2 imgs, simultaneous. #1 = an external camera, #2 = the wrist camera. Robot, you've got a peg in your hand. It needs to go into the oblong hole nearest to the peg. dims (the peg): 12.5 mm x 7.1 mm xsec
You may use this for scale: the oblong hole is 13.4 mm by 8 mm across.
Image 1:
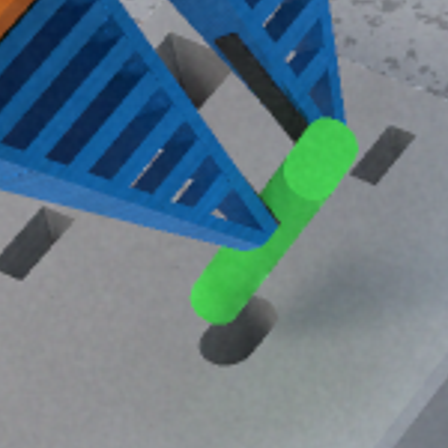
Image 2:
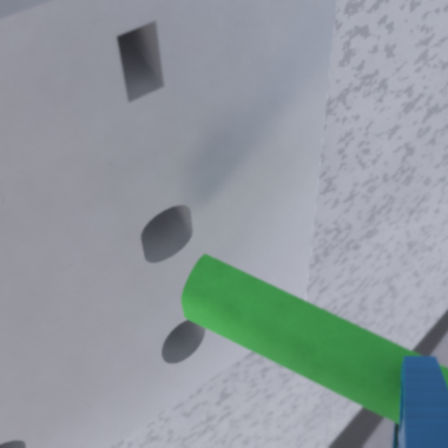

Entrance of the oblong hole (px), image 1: [238, 330]
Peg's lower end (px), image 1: [225, 285]
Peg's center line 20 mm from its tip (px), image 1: [267, 230]
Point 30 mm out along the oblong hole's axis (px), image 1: [203, 182]
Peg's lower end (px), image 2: [195, 286]
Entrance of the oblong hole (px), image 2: [167, 234]
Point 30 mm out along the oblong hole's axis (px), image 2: [277, 416]
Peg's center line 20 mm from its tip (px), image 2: [324, 348]
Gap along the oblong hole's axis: 9 mm
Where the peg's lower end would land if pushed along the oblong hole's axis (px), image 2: [165, 236]
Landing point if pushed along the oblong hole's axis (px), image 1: [236, 329]

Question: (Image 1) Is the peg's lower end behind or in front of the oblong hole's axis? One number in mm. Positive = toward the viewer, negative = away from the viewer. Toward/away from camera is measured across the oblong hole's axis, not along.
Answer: 0

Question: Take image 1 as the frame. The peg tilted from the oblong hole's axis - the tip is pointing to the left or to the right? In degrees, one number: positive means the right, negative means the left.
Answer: -21

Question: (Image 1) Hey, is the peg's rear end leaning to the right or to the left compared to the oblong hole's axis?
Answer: Right

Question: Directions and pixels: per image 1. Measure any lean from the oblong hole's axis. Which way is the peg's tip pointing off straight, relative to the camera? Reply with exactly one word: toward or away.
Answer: away

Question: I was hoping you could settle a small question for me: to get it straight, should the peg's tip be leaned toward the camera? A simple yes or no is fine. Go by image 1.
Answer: Yes

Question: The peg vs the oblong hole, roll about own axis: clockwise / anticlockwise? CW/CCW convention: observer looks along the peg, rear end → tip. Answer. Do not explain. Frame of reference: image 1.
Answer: Anticlockwise

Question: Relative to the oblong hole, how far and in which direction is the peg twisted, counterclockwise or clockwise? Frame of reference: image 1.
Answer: It's twisted 4° counterclockwise.
